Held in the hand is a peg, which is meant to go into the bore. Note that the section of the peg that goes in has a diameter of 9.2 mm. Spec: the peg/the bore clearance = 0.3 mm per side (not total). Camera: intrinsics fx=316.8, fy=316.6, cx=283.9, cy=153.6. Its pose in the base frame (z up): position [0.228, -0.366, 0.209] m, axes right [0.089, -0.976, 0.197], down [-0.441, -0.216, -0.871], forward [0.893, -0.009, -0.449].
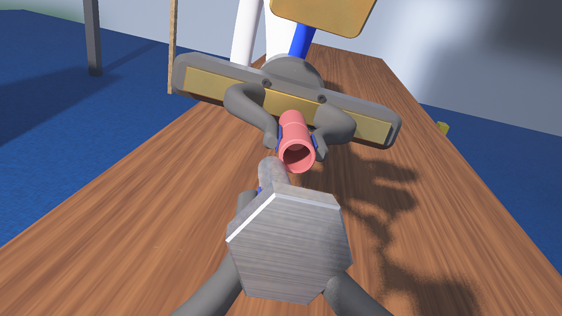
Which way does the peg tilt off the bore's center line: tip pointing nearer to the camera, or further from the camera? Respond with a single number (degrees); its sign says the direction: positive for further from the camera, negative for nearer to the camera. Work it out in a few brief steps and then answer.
If it were straight, the peg would be seen about 23° from end-on
It's seen about 19° from end-on
Its tail end leans 23 - 19 = 4° nearer to the camera, so its tip points further from the camera
So: 4

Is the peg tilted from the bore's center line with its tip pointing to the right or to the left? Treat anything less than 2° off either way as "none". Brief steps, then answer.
Tip at (271, 169)
50 mm back along its center line: (291, 252)
If it were straight, that would be at (264, 271)
The difference has a component of 27.8 px to the right
At about 5.36 px/mm, that's 27.8 / 5.36 = 5.2 mm
Its tail end leans asin(5.2 / 50) = 6° that way, so its tip points to the left
So: left

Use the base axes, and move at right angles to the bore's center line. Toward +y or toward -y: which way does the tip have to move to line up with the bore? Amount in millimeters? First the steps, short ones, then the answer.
Move to the right ≈ 8.9 mm, along [0.11, -0.97, 0.23]
Move further from the camera ≈ -3.2 mm, along [-0.11, -0.24, -0.96]
y: 8.9 × -0.97 + -3.2 × -0.24 = -7.9 mm
So: -y, 7.9 mm

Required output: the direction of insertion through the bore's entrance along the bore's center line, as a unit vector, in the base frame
[0.99, 0.08, -0.13]

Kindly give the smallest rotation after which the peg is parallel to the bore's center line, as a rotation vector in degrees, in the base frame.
[0, -6, -5]

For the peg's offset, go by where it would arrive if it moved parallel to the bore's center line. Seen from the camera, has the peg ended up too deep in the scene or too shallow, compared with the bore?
Too deep

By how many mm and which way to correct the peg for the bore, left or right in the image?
8.9 mm right

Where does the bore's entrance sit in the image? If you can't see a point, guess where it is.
(297, 157)

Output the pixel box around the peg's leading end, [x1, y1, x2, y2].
[257, 156, 284, 181]

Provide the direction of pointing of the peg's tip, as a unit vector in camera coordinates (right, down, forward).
[-0.12, -0.26, 0.96]

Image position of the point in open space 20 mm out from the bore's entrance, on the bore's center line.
(300, 182)

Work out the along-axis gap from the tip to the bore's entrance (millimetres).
2.0 mm

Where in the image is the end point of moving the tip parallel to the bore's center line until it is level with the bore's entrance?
(271, 166)
